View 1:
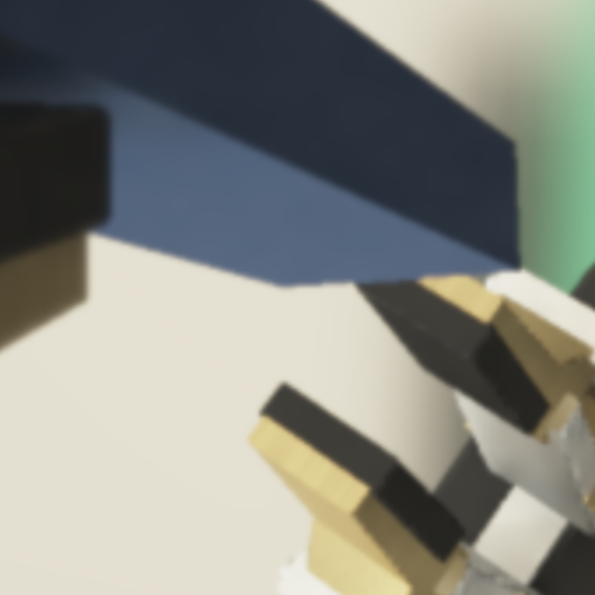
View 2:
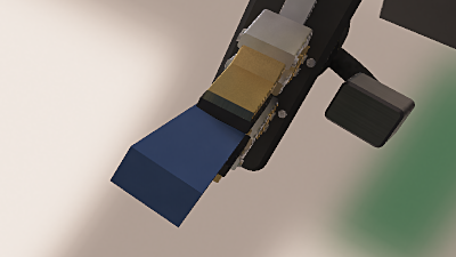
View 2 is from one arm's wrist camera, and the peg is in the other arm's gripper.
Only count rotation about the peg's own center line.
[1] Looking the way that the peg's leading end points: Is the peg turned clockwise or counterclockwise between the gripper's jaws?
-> counterclockwise
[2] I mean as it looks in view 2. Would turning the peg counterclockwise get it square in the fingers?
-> yes
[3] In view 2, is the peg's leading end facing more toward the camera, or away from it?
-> toward
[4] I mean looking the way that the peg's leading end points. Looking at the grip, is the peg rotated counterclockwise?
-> yes
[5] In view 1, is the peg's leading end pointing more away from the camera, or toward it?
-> away
